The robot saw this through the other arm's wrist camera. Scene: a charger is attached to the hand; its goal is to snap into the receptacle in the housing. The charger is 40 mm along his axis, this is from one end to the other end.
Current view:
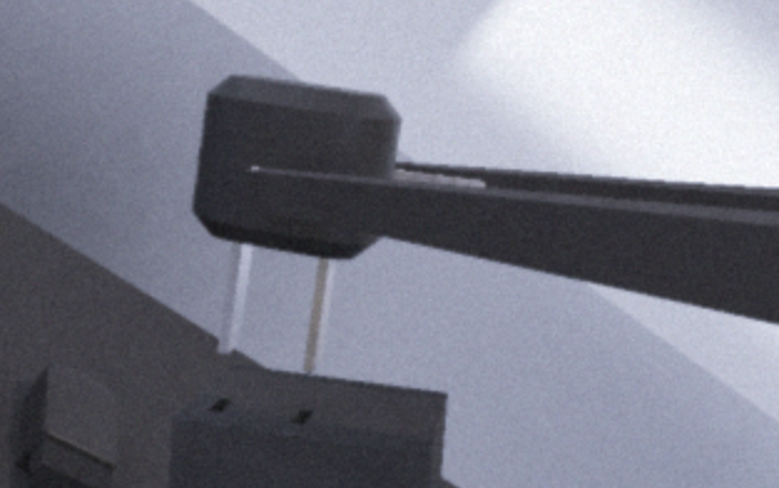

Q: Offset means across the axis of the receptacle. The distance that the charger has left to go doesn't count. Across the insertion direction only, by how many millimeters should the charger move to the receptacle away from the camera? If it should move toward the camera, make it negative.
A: +5 mm

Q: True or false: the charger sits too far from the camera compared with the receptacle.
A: False

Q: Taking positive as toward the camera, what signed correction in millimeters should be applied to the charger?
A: -5 mm

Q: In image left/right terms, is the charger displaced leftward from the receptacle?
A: No

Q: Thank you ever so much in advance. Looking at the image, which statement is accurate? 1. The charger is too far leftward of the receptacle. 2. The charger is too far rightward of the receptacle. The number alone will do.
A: 2

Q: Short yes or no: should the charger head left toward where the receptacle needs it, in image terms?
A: Yes

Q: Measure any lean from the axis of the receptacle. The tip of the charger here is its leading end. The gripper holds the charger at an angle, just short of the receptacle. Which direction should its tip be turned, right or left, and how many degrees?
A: Right, 4 degrees
